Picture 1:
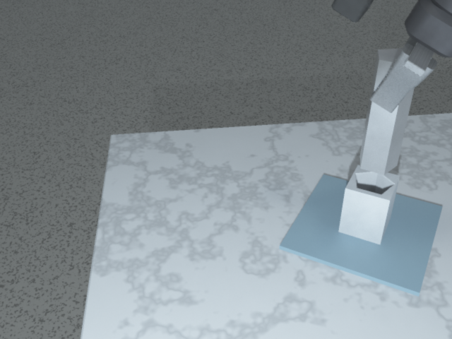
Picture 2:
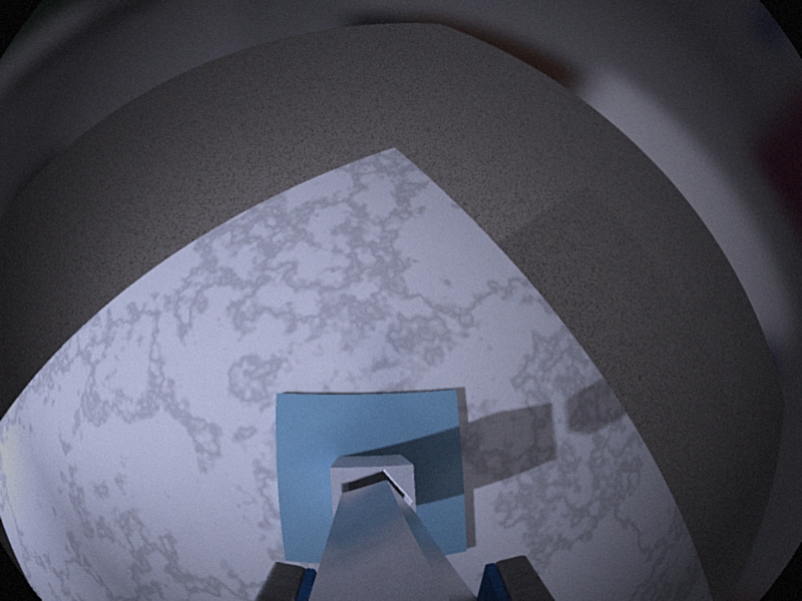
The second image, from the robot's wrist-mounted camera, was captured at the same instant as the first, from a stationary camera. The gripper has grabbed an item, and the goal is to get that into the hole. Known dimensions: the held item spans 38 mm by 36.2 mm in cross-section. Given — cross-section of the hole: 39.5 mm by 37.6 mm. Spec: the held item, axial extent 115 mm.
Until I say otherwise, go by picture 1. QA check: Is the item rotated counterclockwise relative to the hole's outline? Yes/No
No

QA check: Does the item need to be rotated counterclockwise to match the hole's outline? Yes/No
Yes
